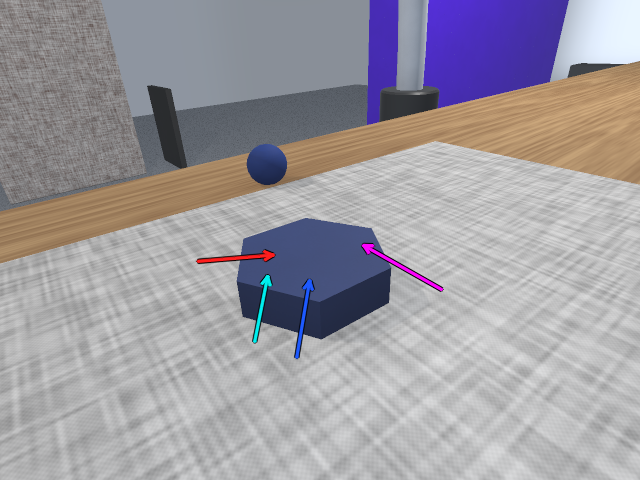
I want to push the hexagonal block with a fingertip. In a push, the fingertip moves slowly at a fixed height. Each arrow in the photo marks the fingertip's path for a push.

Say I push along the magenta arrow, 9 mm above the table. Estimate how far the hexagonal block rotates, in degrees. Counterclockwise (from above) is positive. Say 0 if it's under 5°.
22
